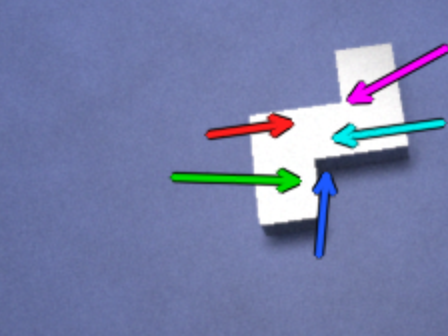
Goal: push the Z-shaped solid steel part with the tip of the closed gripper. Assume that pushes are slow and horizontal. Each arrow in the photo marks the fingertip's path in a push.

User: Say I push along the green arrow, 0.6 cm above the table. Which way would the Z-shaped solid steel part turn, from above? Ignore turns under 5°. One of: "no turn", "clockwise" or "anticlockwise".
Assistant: anticlockwise
